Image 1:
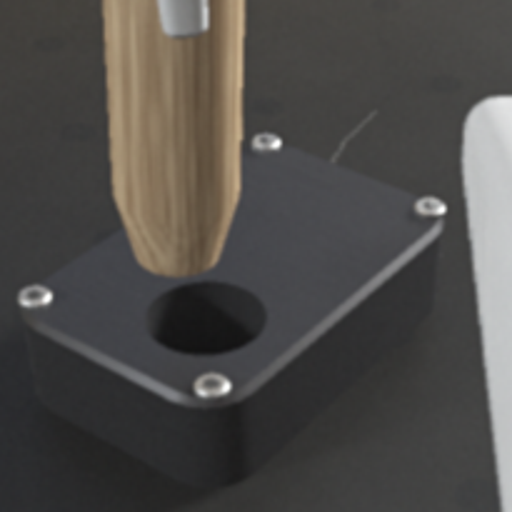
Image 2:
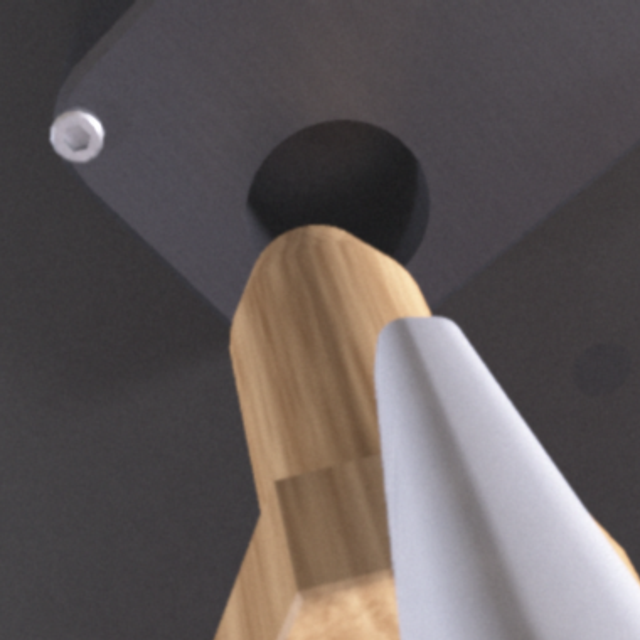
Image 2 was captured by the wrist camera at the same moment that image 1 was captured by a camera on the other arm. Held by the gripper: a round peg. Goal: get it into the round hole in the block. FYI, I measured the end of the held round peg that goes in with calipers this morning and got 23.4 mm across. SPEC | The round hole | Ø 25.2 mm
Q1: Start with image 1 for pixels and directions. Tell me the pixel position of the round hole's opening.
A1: (206, 317)
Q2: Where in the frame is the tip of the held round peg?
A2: (177, 253)
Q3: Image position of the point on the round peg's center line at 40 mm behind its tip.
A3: (174, 58)
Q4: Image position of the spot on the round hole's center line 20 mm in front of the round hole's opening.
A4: (200, 235)
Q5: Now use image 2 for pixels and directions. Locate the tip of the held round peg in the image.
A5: (312, 286)
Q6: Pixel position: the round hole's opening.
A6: (337, 213)
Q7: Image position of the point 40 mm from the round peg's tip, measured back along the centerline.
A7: (369, 460)
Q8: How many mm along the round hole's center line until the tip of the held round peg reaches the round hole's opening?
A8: 17.7 mm
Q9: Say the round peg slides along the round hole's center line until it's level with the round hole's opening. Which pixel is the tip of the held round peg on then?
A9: (301, 227)
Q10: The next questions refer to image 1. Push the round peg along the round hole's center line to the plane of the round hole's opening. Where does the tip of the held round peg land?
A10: (183, 325)
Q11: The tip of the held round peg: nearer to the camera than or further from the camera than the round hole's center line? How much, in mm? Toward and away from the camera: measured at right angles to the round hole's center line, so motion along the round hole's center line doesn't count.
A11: Nearer, 2.3 mm
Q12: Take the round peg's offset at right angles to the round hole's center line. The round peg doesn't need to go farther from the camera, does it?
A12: Yes, it does.
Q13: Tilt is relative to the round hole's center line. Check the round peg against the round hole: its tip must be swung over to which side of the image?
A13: Right
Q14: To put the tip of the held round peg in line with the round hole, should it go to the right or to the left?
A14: Right
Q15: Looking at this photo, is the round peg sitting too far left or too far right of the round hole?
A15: It's sitting too far left.
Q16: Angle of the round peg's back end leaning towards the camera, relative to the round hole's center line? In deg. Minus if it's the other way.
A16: -1.0
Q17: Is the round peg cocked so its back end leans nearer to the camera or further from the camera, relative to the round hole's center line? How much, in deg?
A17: Further, 1.0°
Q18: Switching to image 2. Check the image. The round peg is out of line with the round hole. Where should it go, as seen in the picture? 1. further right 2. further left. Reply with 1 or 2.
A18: 1
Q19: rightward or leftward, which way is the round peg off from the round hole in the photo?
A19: leftward
